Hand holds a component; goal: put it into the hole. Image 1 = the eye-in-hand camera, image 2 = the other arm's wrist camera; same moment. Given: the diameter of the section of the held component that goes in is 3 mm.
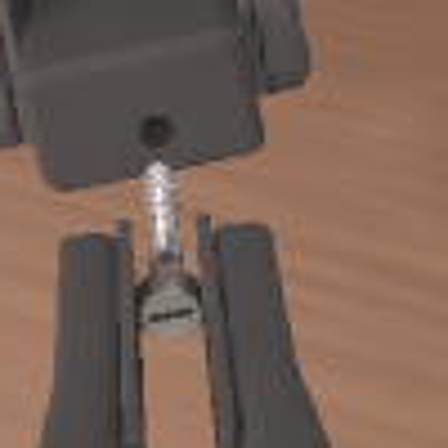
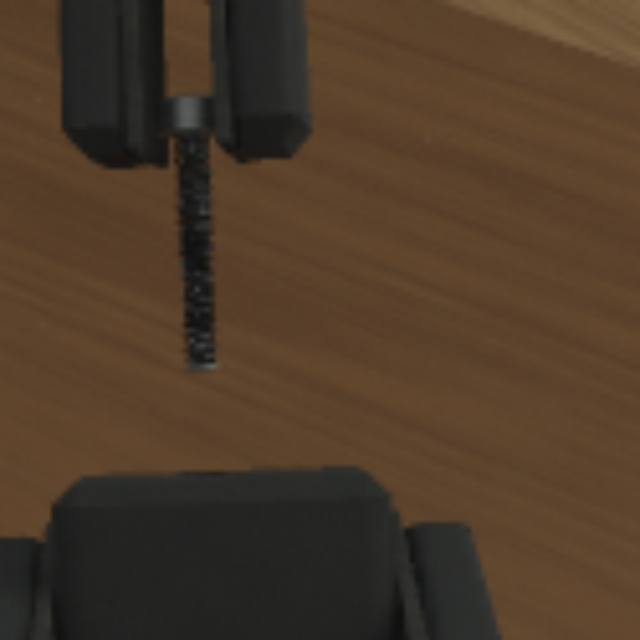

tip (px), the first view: (159, 174)
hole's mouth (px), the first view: (156, 132)
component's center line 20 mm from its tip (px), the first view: (170, 308)
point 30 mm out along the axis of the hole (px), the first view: (171, 327)
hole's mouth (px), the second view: (206, 474)
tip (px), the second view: (201, 370)
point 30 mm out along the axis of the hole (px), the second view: (189, 81)
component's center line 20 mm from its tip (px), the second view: (190, 110)
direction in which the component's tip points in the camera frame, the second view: [0.04, 0.98, -0.20]
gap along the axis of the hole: 7.7 mm
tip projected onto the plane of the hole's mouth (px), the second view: (206, 474)
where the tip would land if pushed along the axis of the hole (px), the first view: (156, 132)
